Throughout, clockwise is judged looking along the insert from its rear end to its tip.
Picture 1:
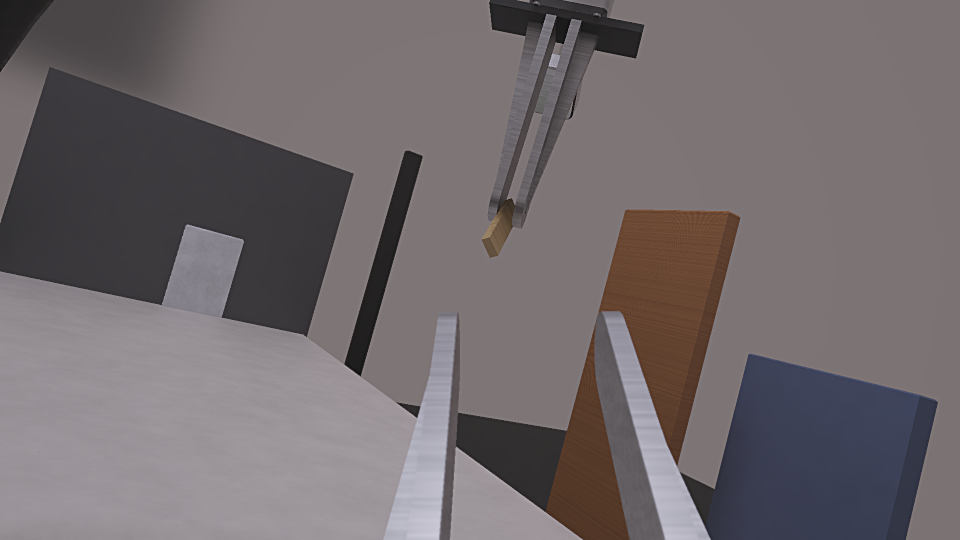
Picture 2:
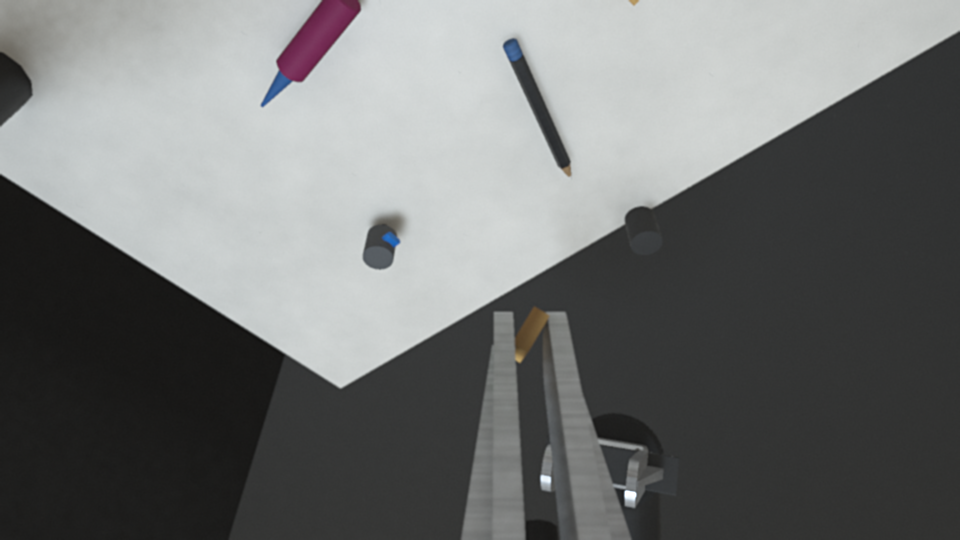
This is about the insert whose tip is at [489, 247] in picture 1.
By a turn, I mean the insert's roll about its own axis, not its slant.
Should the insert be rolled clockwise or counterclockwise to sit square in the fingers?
counterclockwise
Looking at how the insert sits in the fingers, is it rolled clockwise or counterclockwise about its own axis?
clockwise
